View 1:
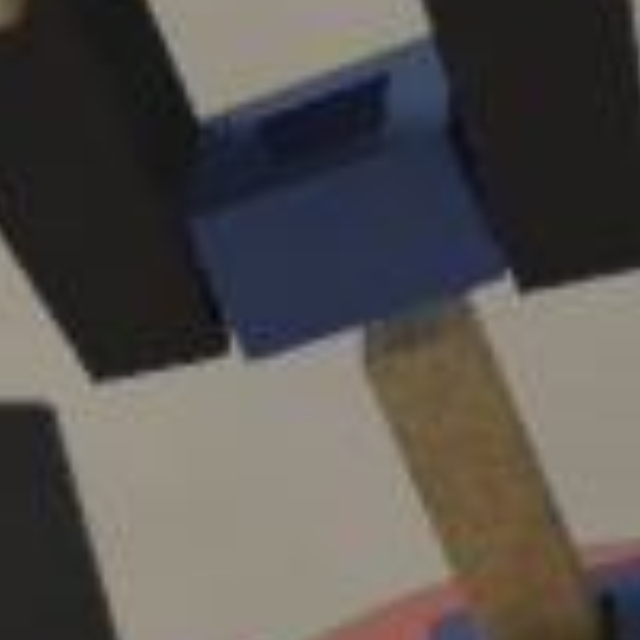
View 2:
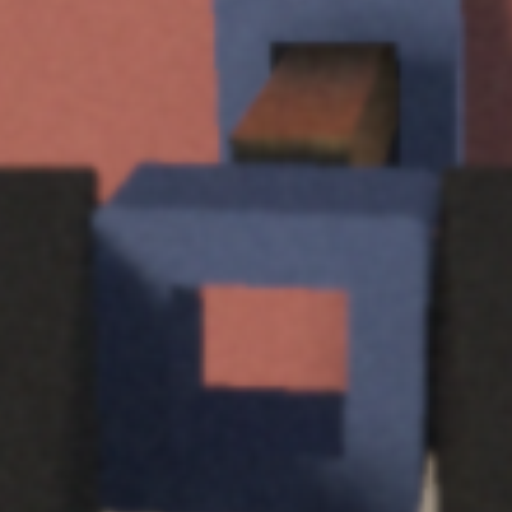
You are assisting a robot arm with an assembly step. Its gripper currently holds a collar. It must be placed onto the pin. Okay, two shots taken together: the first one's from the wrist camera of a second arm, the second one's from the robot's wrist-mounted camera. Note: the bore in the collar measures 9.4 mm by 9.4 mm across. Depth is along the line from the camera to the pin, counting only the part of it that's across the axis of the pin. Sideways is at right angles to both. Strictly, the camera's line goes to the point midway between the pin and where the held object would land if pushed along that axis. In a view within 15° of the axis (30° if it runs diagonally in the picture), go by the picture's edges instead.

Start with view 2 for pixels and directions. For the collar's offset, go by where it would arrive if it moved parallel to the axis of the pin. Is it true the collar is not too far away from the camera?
No
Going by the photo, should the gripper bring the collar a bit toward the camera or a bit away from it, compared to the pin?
A bit toward the camera, 5 mm.
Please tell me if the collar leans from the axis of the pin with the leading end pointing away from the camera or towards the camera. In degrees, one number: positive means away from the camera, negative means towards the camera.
0
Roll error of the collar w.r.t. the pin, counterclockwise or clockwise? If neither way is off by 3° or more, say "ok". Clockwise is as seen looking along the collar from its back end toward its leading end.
ok
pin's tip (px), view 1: (413, 324)
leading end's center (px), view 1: (379, 266)
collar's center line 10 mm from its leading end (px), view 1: (323, 136)
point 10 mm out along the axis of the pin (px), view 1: (360, 199)
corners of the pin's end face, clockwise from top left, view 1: (362, 319), (465, 283), (467, 329), (361, 365)
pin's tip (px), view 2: (291, 195)
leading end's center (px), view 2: (283, 311)
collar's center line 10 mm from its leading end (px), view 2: (260, 366)
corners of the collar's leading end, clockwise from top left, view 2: (132, 159), (437, 168), (431, 459), (137, 445)
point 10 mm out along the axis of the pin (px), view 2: (269, 239)
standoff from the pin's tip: 7 mm
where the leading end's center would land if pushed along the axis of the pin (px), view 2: (297, 276)
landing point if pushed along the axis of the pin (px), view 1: (417, 356)
